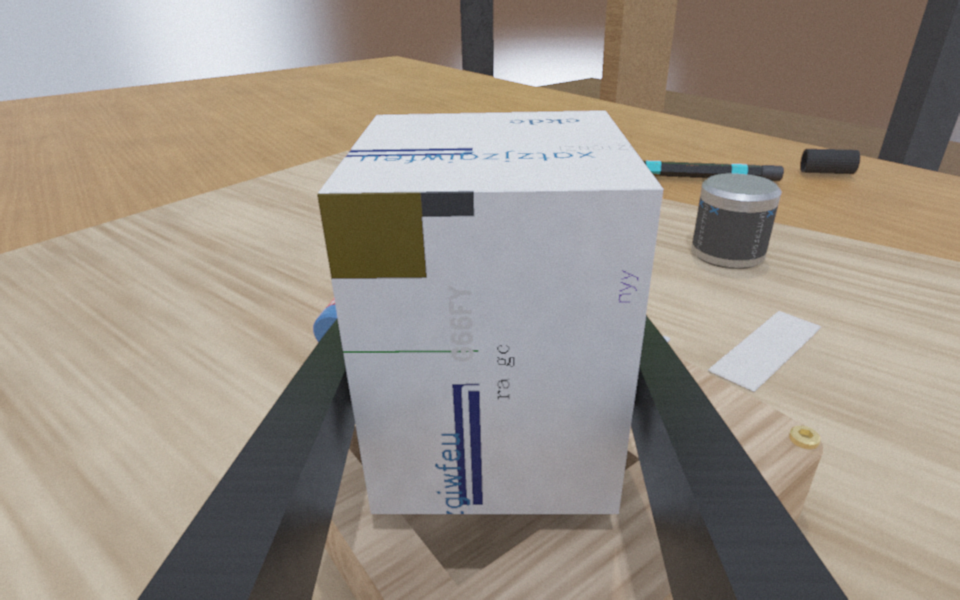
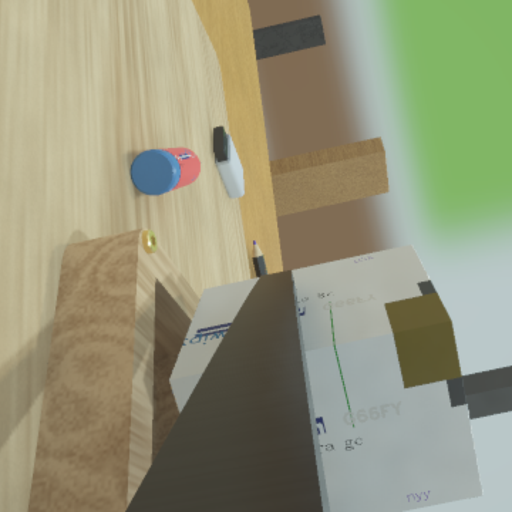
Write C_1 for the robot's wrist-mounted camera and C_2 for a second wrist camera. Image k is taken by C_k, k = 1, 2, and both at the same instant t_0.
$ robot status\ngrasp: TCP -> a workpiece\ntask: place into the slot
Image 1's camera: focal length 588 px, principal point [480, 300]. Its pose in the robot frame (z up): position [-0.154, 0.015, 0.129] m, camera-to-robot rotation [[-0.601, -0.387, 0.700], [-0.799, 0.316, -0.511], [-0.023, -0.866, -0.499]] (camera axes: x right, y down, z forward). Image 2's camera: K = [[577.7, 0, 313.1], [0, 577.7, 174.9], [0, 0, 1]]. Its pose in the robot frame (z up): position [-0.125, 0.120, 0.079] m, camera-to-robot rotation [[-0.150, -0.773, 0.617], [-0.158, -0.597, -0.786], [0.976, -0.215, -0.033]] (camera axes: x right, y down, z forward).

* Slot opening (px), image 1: [484, 446]
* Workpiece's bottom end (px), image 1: [494, 429]
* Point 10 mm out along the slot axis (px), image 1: [483, 416]
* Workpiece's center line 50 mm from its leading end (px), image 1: [491, 244]
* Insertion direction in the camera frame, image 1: [0.02, 0.87, 0.50]
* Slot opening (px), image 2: [188, 399]
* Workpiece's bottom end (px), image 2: [211, 404]
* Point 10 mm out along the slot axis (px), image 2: [220, 392]
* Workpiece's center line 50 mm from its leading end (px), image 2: [375, 370]
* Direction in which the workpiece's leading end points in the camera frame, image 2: [-0.98, 0.22, 0.03]
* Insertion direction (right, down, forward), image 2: [-0.98, 0.22, 0.03]
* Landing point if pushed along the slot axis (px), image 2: [189, 408]
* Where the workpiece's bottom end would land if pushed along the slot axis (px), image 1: [494, 449]

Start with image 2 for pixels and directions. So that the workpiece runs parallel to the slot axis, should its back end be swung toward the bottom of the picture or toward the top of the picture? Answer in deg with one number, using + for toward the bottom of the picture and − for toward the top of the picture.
0

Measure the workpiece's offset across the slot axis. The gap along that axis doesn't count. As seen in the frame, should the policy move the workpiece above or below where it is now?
Above

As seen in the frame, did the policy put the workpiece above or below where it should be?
Below

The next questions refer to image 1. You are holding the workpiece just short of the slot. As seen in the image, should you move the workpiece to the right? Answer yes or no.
No

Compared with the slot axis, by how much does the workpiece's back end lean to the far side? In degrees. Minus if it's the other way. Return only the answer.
0
